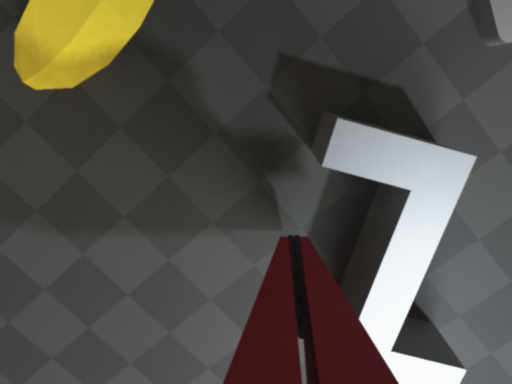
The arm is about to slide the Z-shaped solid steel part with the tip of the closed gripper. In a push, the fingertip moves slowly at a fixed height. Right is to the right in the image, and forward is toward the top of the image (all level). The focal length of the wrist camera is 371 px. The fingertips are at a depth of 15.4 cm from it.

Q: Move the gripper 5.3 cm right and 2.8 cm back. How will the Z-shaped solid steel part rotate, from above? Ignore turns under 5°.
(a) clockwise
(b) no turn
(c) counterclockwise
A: c

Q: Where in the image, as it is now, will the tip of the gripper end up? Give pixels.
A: [412, 308]

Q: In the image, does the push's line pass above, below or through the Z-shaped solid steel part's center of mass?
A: Below it

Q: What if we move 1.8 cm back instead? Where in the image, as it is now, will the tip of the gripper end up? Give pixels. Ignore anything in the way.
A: [291, 285]

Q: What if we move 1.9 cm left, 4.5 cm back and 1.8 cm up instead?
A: [246, 367]
